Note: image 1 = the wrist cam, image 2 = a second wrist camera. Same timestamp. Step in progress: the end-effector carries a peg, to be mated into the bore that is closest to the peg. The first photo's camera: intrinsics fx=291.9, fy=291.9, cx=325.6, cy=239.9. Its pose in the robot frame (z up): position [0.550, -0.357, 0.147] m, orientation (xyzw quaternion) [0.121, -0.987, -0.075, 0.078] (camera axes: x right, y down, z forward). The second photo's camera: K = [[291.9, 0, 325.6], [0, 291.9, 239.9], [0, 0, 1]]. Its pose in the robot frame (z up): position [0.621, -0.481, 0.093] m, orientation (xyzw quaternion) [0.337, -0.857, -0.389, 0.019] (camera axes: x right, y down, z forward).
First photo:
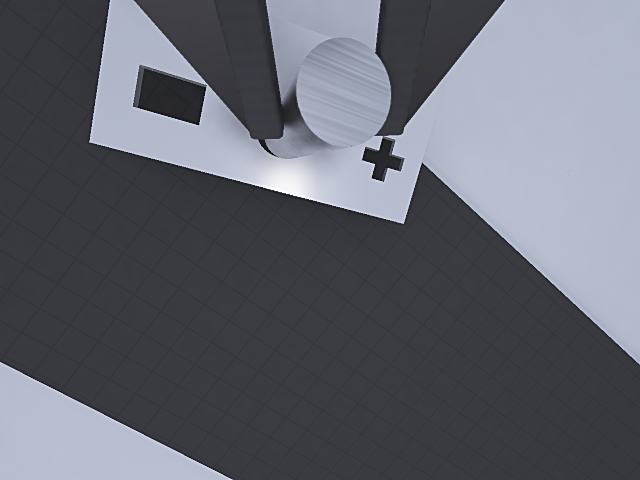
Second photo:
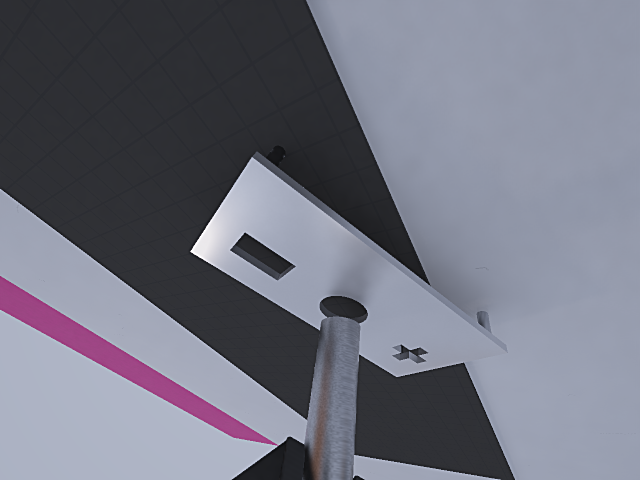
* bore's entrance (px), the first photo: [283, 129]
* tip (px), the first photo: [287, 135]
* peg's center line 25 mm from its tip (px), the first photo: [299, 126]
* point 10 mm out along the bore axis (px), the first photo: [283, 124]
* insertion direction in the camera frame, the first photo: [-0.14, -0.17, 0.98]
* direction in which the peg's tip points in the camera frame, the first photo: [-0.28, -0.23, 0.93]
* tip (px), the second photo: [340, 325]
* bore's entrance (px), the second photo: [343, 310]
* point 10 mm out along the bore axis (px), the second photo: [338, 330]
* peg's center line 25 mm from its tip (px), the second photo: [335, 384]
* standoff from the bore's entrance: 5.5 mm
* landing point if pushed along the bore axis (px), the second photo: [342, 315]
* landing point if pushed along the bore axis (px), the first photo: [287, 137]

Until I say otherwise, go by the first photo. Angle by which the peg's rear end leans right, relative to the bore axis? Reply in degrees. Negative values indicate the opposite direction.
9

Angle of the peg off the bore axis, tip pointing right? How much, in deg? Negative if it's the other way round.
-9

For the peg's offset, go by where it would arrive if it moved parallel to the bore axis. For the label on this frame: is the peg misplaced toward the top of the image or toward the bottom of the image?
Bottom

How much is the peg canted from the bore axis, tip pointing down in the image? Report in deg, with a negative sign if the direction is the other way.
-4

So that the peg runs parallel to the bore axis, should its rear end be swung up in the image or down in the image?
up

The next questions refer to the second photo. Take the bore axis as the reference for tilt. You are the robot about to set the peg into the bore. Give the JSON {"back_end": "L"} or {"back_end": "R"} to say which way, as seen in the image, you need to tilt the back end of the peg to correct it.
{"back_end": "L"}

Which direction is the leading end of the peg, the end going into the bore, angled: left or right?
left
